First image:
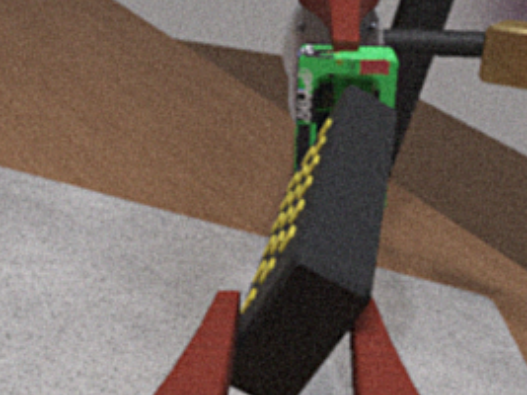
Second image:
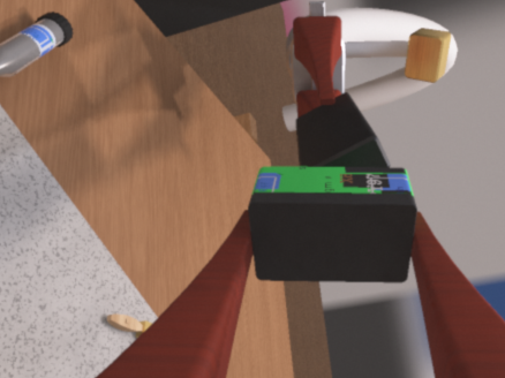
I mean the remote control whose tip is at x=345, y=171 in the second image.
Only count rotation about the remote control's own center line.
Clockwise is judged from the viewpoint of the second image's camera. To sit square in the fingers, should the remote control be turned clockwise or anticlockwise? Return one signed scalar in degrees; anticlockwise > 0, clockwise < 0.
-26
